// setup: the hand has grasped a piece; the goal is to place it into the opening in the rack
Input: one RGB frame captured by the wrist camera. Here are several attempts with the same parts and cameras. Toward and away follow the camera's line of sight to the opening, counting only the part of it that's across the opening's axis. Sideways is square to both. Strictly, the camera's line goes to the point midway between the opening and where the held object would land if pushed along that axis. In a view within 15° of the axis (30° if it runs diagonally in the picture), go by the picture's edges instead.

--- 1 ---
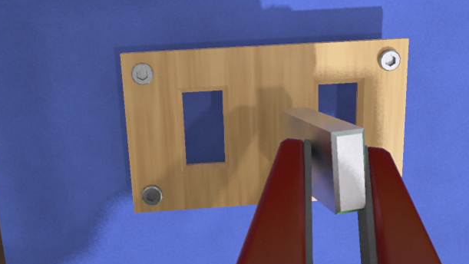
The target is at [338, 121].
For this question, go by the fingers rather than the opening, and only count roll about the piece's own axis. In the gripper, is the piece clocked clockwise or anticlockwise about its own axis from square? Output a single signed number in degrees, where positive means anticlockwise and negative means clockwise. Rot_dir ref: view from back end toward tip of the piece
11
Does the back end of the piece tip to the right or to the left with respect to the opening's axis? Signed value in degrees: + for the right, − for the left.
7
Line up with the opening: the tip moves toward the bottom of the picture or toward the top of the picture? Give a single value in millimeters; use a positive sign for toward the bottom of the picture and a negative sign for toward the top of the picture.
-2
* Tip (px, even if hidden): [293, 139]
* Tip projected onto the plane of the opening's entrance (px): [286, 130]
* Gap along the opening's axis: 9 mm

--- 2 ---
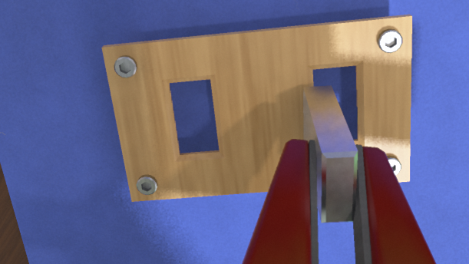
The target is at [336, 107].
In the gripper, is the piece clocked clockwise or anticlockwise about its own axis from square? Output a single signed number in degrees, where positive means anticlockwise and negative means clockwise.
9
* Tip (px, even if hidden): [316, 115]
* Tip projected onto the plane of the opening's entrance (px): [316, 114]
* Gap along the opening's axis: 1 mm

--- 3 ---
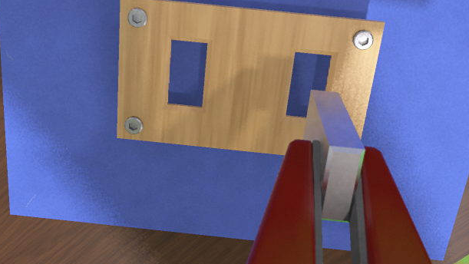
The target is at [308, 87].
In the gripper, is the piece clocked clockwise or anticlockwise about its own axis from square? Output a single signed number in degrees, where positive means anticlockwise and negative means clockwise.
0
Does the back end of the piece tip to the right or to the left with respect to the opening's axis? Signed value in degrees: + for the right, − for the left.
0
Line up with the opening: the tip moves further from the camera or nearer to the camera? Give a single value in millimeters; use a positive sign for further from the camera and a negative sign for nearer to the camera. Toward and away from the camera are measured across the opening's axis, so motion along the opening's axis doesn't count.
0
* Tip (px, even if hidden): [319, 120]
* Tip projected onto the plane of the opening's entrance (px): [308, 87]
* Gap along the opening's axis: 26 mm
